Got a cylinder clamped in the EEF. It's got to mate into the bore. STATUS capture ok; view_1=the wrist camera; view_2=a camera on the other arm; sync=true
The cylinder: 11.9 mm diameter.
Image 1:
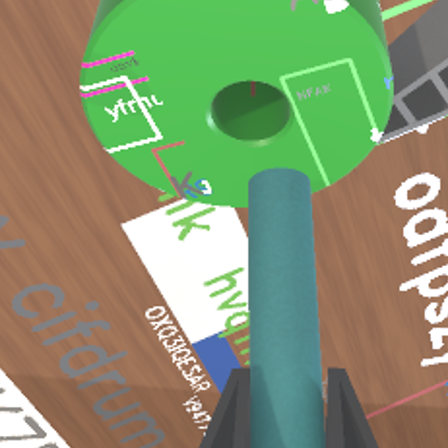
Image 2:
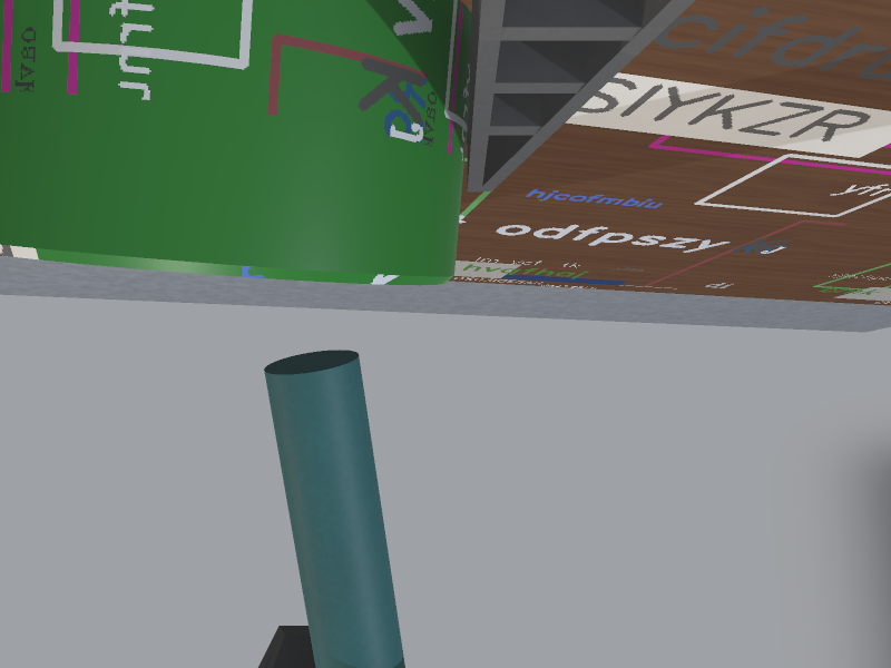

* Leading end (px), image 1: (279,184)
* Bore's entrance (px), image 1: (250,114)
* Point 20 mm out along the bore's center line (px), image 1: (248,189)
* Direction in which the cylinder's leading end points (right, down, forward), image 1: [-0.04, -0.79, 0.61]
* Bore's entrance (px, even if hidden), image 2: (242,265)
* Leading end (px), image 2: (311,361)
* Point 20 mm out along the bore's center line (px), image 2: (233,422)
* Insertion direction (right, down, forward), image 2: [0.09, -0.99, -0.10]
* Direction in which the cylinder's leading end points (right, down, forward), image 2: [-0.12, -0.97, -0.20]
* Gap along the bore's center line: 11.3 mm
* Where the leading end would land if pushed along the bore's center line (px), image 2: (318,272)
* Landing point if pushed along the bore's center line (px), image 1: (278,144)
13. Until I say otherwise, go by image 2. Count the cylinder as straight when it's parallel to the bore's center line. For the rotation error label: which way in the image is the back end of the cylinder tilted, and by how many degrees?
Right, 13°
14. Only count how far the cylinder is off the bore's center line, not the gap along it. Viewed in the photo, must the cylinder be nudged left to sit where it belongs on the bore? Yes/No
Yes
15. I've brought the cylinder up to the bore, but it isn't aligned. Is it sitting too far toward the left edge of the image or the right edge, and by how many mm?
The right edge, 9.3 mm
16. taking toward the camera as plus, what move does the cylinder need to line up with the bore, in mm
-2.5 mm
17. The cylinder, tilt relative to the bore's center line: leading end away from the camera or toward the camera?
Toward
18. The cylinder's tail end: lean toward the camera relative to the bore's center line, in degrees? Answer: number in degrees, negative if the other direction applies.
-3
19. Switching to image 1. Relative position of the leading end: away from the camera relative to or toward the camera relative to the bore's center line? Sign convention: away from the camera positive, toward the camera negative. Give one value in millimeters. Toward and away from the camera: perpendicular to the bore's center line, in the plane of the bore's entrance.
7.7
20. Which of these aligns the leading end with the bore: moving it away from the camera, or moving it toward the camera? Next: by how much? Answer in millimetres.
7.7 mm toward
